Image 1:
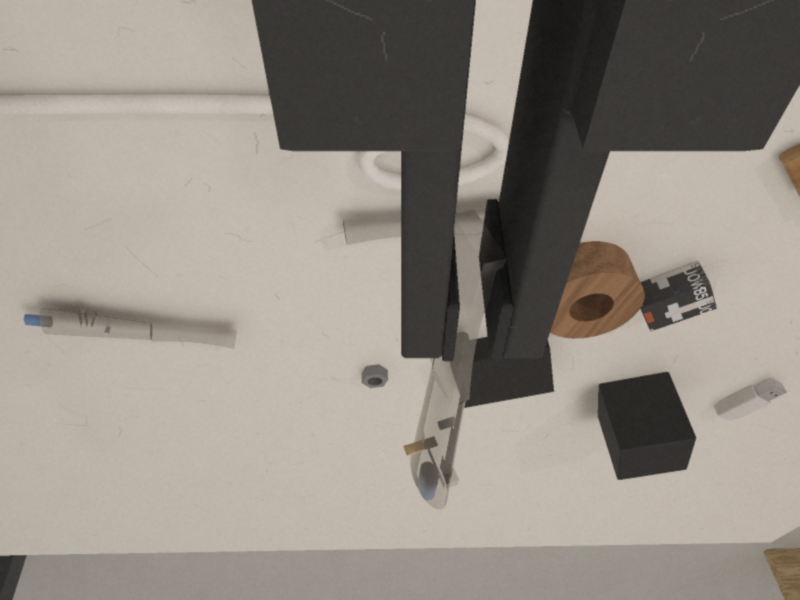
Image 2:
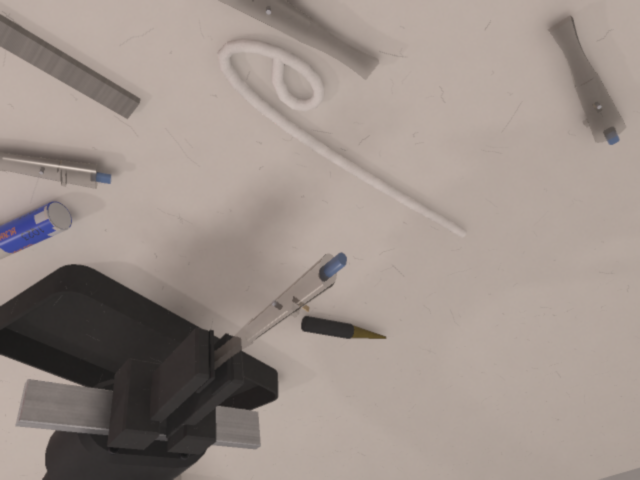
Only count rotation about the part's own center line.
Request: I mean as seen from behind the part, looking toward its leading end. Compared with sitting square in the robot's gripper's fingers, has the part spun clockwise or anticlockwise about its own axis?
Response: anticlockwise
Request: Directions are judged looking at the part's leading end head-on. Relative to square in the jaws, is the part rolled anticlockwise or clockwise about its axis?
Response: clockwise
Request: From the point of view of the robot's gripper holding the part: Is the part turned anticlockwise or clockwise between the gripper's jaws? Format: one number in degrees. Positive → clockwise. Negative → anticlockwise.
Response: -21
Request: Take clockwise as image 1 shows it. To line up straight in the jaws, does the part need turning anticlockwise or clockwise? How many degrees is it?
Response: clockwise, 21°
